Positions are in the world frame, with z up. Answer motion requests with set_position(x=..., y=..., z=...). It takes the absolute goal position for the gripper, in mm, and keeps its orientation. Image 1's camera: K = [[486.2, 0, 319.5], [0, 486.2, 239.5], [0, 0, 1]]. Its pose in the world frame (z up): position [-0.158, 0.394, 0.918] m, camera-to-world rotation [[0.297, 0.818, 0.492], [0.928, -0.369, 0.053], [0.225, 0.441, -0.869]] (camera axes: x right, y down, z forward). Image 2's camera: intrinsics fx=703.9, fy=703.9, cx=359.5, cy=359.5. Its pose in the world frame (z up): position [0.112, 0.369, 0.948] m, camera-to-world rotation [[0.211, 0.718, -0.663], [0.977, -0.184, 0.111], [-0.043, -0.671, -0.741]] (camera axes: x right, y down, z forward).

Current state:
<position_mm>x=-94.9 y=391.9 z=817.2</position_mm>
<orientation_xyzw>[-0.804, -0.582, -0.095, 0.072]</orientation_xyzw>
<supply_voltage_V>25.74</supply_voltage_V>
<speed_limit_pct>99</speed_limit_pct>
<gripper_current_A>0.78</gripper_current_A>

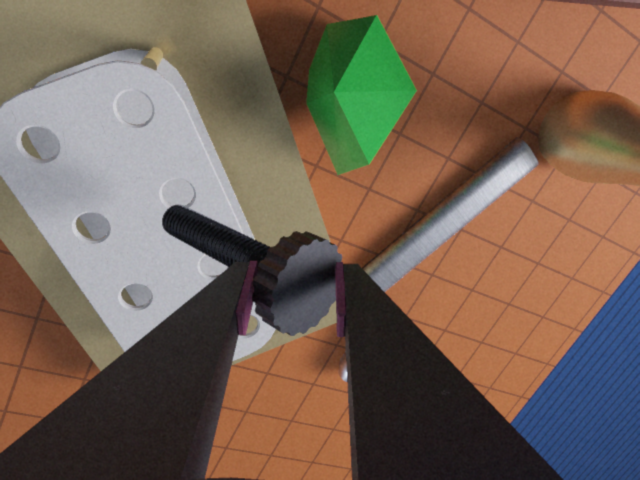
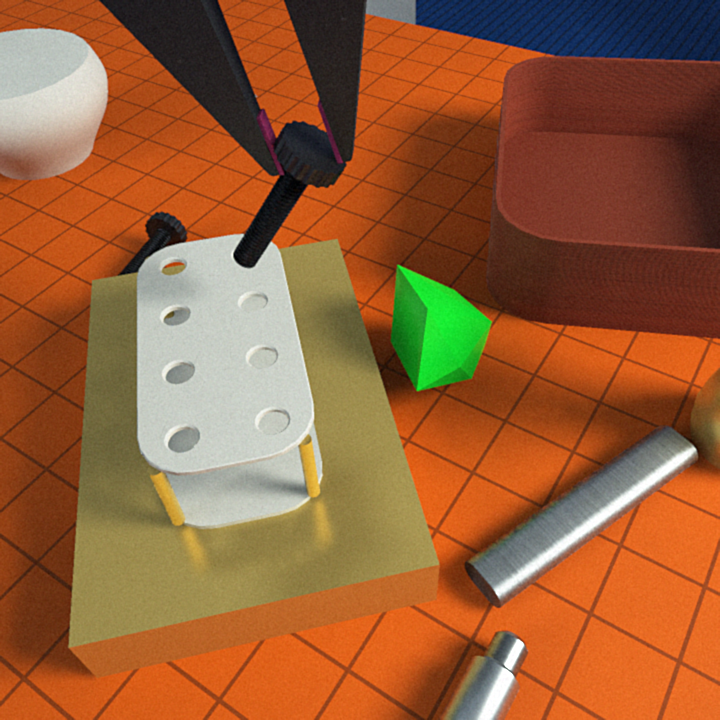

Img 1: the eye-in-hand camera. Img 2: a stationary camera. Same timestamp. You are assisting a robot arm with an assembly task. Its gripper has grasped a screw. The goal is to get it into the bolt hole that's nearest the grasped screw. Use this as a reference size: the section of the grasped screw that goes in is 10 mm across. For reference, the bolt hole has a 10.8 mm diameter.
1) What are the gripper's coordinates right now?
x=-94.9 y=391.9 z=817.2
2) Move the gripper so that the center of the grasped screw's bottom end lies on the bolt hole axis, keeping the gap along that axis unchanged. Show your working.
Now at x=-94.9 y=391.9 z=817.2
Move by x=0.3 y=-0.1 z=0.0
x: -94.9 + 0.3 = -94.6
y: 391.9 - 0.1 = 391.8
z: 817.2 + 0.0 = 817.2
Answer: set_position(x=-94.6, y=391.8, z=817.2)
